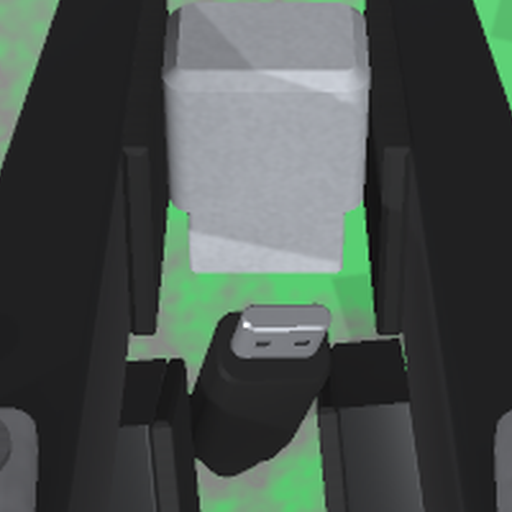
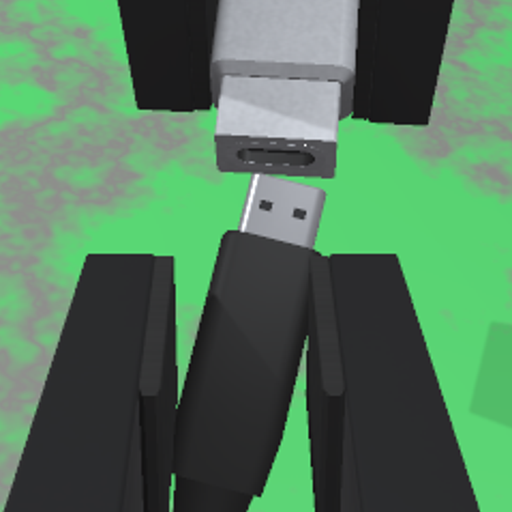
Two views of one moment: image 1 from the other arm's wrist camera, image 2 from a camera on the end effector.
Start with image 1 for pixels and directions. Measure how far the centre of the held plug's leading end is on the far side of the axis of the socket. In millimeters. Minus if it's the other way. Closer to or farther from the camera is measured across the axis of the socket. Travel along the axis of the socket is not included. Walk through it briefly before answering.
Image 1: leading end at (287, 316), socket at (266, 238)
Image 2: leading end at (289, 182), socket at (275, 156)
Let g be the gap along the axis, d the offset away from image 1's camera, and s the offset to the right in image 1
s ≈ 2.0 mm
In image 1 it looks 6.9 mm out along the axis: 0.67 g - 0.74 d + 0.01 s = 6.9
In image 2 it looks 2.6 mm out along the axis: 0.84 g + 0.54 d - 0.04 s = 2.6
Solving: g = 5.8 mm, d = -4.1 mm
So: -4.1
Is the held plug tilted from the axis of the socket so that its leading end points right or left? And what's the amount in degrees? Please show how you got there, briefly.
Leading end at (287, 316)
30 mm back along its center line: (237, 425)
If it were straight, that would be at (285, 508)
The difference has a component of 48.7 px left
At about 9.58 px/mm, that's 48.7 / 9.58 = 5.1 mm
Its rear end leans asin(5.1 / 30) = 10° that way, so its leading end points right
So: right, 10°
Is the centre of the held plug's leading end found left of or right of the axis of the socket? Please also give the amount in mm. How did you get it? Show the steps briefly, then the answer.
Leading end at (287, 316), socket at (266, 238)
Gap along the axis ≈ 5.8 mm
Pushed straight in, it lands at (288, 273)
Its miss has a component of 22.2 px right
Scale that way ≈ 11.18 px/mm
Offset = 22.2 / 11.18 = 2.0 mm
So: right, 2.0 mm
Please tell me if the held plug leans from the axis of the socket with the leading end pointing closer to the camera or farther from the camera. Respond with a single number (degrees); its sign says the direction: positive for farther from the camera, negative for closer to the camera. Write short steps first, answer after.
Leading end at (287, 316)
30 mm back along its center line: (237, 425)
If it were straight, that would be at (285, 508)
The difference has a component of 72.8 px farther from the camera
At about 8.54 px/mm, that's 72.8 / 8.54 = 8.5 mm
Its rear end leans asin(8.5 / 30) = 16° that way, so its leading end points closer to the camera
So: -16
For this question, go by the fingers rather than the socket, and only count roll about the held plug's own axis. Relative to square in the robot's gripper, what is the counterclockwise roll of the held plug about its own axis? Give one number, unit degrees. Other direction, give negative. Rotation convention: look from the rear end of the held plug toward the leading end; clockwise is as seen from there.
-1
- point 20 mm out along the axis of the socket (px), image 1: (266, 378)
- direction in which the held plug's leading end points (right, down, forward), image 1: [0.17, -0.61, -0.78]
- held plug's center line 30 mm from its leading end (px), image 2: (219, 463)
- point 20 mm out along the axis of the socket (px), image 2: (260, 319)
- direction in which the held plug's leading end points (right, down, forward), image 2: [0.24, -0.94, 0.24]
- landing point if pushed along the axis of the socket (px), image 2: (293, 137)
